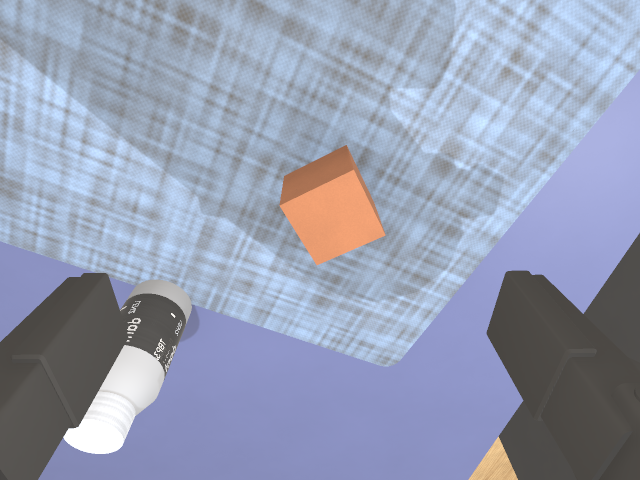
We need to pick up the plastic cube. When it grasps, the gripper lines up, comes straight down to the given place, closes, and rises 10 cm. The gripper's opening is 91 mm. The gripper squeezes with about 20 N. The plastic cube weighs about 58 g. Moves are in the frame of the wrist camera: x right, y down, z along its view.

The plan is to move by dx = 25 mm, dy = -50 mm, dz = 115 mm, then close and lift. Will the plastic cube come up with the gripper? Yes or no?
Yes

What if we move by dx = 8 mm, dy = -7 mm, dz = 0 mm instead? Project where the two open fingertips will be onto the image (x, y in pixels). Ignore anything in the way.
(151, 278) and (525, 276)

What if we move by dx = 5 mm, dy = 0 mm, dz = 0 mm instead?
(139, 306) and (513, 303)

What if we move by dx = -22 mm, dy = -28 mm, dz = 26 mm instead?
(91, 200) and (387, 200)
